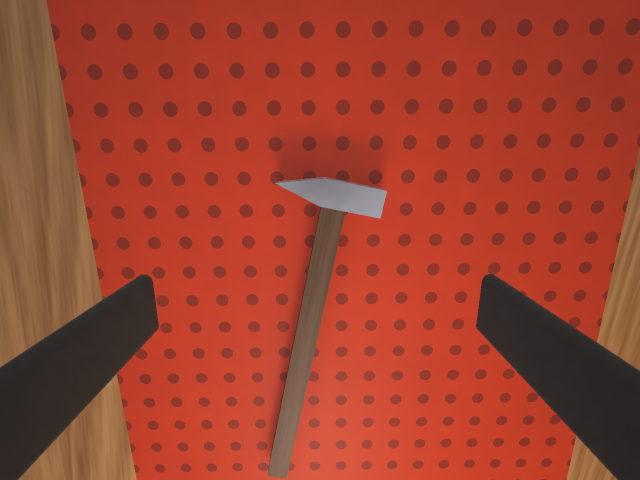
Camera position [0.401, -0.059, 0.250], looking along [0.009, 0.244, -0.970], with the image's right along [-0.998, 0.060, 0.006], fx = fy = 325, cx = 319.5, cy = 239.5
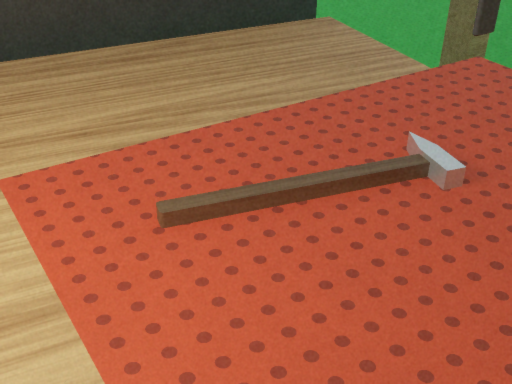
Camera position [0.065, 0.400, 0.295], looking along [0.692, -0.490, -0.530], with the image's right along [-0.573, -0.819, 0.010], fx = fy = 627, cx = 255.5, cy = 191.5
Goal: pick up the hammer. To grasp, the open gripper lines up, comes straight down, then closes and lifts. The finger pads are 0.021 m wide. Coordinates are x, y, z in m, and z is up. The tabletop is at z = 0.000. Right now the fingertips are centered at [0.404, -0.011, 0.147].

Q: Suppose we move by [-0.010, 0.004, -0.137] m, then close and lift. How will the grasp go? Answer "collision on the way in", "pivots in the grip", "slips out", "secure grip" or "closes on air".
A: secure grip
